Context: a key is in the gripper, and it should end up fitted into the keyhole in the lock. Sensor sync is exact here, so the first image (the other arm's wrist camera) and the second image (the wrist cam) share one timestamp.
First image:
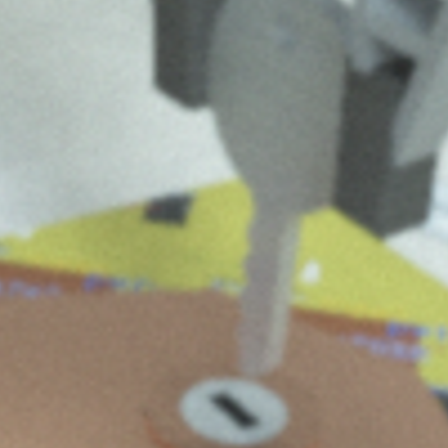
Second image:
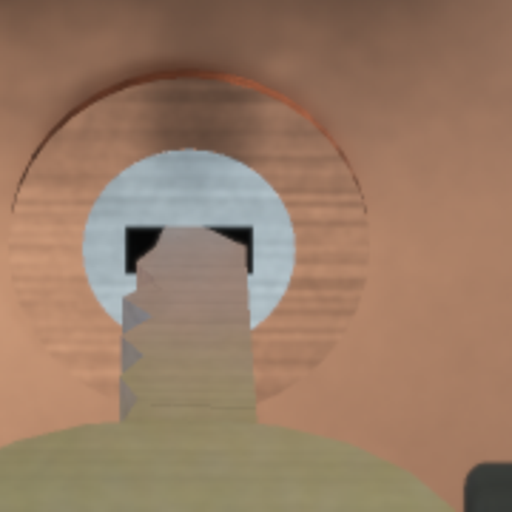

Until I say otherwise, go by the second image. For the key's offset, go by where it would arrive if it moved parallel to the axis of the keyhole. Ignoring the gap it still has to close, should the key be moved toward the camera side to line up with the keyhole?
No
